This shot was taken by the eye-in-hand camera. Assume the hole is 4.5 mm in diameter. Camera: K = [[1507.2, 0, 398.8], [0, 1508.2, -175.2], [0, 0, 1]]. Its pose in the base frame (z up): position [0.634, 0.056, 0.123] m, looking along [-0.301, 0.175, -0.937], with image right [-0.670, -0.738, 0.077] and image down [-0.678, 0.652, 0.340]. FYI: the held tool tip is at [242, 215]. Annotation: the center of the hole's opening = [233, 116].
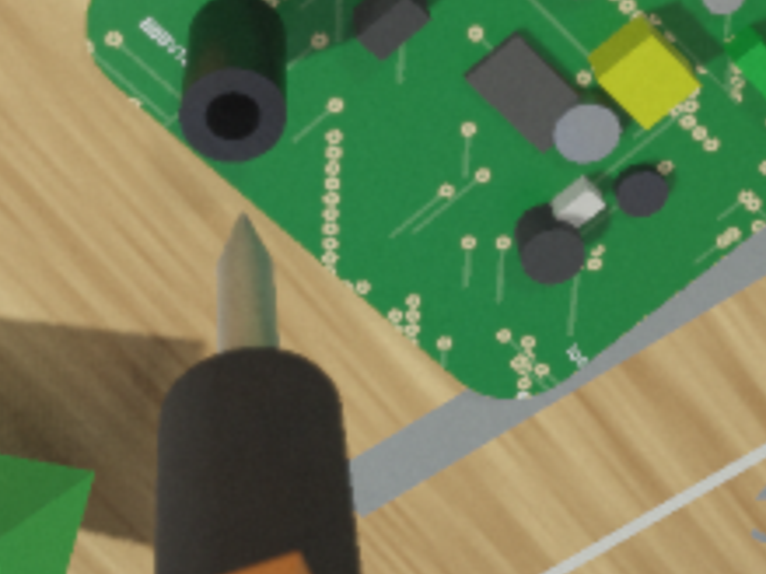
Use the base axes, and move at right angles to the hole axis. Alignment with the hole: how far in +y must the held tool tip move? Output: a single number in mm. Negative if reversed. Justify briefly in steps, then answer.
Move right ≈ -1.0 mm, along [-0.72, -0.69, 0.00]
Move away from the camera ≈ 0.4 mm, along [-0.69, 0.72, 0.00]
y: -1.0 × -0.69 + 0.4 × 0.72 = 1.0 mm
Final answer: 1.0
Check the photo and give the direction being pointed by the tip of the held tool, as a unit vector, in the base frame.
[0.06, 0.01, -1.00]
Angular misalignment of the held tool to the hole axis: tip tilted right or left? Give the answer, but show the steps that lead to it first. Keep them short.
Tip at [242, 215]
30 mm back along its center line: [257, 560]
If it were straight, that would be at [231, 547]
The difference has a component of 26.8 px right
At about 19.02 px/mm, that's 26.8 / 19.02 = 1.4 mm
Its rear end leans asin(1.4 / 30) = 3° that way, so its tip points left
Final answer: left
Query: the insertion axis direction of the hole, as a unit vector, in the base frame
[0.00, 0.00, -1.00]
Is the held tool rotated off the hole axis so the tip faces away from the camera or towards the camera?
towards
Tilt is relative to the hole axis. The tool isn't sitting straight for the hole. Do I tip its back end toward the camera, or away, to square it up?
Toward
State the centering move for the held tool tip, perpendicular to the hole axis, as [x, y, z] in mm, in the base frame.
[0.5, 1.0, 0.0]
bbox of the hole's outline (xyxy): [205, 91, 260, 140]
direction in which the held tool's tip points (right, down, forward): [-0.12, -0.37, 0.92]
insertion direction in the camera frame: [-0.08, -0.34, 0.94]
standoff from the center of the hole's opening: 14.2 mm
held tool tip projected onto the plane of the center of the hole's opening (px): [246, 112]
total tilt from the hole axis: 3°
